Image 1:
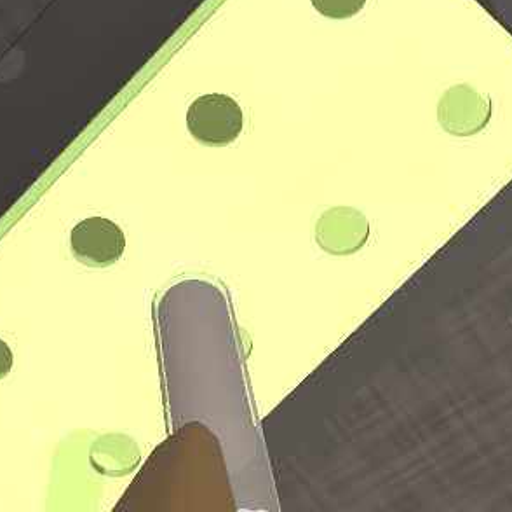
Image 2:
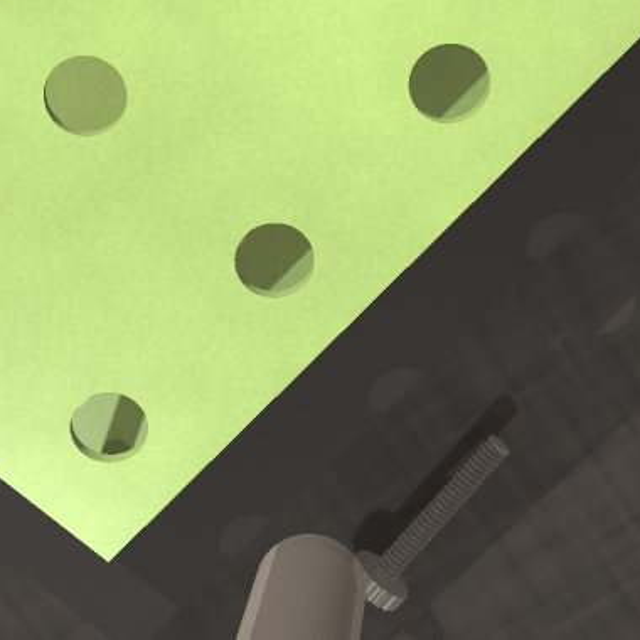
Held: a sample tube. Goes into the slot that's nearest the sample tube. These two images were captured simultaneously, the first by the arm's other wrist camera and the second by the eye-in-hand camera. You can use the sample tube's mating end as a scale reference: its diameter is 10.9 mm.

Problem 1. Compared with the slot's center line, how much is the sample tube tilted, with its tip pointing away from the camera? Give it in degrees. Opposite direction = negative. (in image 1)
-8
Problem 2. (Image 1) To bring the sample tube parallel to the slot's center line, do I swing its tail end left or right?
left
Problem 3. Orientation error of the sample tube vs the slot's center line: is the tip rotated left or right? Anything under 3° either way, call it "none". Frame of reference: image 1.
left
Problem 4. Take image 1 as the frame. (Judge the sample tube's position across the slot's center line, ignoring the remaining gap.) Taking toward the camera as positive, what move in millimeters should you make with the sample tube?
-2.4 mm
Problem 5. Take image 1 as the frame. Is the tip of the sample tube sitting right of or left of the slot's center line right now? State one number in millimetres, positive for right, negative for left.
-2.2
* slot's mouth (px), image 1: (214, 120)
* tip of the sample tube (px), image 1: (190, 302)
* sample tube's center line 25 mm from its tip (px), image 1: (213, 430)
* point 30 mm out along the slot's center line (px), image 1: (212, 172)
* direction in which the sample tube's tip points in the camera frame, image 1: [-0.20, -0.43, 0.88]
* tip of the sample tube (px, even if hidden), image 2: (311, 582)
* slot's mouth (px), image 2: (274, 260)
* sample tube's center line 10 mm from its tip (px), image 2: (301, 626)
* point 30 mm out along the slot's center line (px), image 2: (278, 340)
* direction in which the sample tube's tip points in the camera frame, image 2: [0.08, -0.16, 0.98]
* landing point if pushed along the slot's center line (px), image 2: (288, 276)
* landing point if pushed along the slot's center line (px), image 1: (204, 108)
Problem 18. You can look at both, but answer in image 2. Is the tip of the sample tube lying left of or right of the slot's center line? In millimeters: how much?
right, 1.9 mm
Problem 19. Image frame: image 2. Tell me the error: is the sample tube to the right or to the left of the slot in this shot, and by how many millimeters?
To the right, 1.9 millimeters
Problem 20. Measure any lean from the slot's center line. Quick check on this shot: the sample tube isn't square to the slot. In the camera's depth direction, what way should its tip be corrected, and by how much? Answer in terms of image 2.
Toward the camera, 9°
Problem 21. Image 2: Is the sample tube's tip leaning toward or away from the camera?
It's leaning away from the camera.
